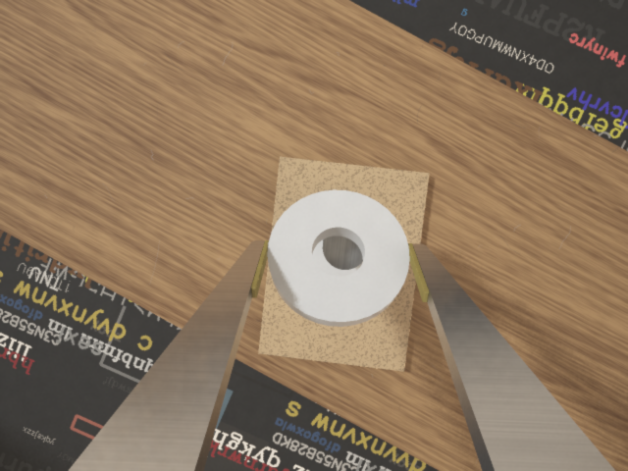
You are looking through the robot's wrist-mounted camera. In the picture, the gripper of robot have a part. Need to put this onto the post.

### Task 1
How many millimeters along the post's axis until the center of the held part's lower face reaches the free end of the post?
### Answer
Unclear when looking along the axis: about 0 to 17 mm. A look from the side would settle it.
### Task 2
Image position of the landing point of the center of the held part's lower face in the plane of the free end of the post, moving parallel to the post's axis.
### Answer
(336, 255)
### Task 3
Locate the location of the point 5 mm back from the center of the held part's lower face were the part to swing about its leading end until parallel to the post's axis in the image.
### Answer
(337, 260)
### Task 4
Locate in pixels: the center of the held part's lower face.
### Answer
(337, 259)
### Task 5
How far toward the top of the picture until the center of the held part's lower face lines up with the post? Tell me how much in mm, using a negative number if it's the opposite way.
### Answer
+3.5
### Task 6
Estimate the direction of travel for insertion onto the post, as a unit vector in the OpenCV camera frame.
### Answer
[0.03, -0.05, 1.00]
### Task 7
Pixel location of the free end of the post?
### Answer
(345, 247)
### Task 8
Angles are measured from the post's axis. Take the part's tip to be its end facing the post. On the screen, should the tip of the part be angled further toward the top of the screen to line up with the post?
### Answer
Yes
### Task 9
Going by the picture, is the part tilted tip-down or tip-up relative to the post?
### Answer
tip-down
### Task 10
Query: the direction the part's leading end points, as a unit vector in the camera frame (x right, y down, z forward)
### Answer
[0.00, 0.41, 0.91]
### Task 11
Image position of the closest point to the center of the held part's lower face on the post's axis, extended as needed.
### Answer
(346, 250)
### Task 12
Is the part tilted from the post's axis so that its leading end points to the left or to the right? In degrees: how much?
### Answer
1.8° left
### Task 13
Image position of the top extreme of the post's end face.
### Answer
(345, 224)
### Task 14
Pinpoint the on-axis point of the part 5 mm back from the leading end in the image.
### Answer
(338, 254)
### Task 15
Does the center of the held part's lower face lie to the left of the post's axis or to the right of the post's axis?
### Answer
Left
